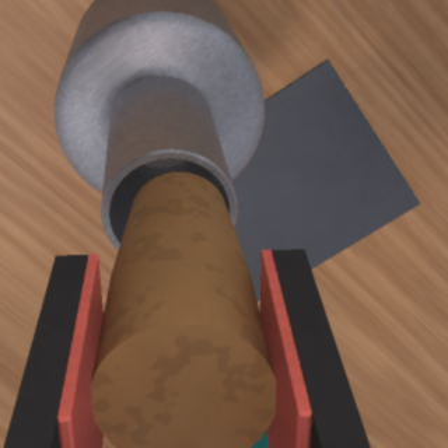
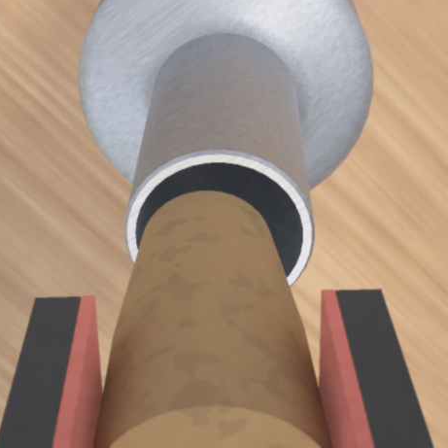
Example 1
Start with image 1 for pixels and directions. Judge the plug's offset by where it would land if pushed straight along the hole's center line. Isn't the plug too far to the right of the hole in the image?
Yes
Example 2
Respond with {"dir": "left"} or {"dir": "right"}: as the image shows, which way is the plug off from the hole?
{"dir": "right"}
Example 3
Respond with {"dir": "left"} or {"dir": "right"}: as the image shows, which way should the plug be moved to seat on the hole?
{"dir": "left"}
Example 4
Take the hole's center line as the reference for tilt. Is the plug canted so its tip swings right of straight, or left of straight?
Right
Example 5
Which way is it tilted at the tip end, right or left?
right
